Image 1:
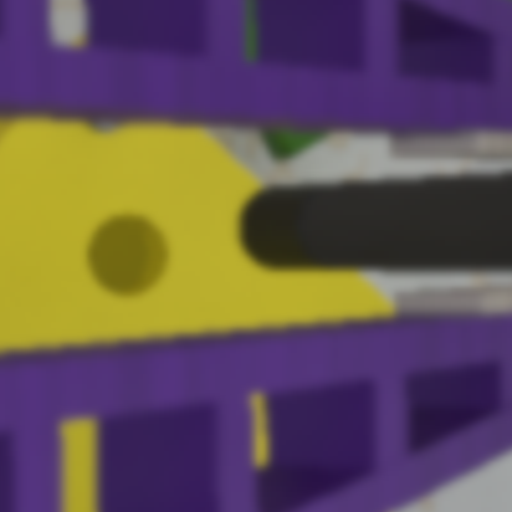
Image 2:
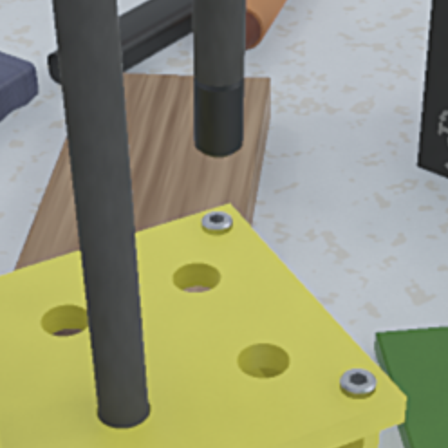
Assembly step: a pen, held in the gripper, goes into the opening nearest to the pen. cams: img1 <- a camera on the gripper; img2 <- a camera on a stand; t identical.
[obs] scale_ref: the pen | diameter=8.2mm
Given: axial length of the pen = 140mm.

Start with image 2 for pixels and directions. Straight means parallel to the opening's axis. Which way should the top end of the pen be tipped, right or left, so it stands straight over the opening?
It should be tipped left.
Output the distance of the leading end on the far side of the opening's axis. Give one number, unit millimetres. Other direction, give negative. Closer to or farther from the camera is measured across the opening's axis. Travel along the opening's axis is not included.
1
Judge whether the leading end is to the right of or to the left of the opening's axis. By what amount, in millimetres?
Right, 5 mm
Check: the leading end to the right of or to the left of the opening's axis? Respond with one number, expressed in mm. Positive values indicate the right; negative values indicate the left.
5
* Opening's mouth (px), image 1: (128, 254)
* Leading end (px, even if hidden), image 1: (271, 227)
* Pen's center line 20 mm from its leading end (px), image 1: (378, 225)
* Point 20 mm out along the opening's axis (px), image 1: (205, 254)
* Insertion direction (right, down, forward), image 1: [-0.60, 0.01, 0.80]
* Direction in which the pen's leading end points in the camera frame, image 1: [-0.63, 0.01, 0.78]
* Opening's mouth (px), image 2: (196, 277)
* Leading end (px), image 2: (218, 147)
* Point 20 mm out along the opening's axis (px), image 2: (192, 184)
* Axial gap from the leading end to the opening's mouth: 27 mm
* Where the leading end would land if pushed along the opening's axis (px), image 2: (221, 274)
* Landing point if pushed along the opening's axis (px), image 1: (163, 231)
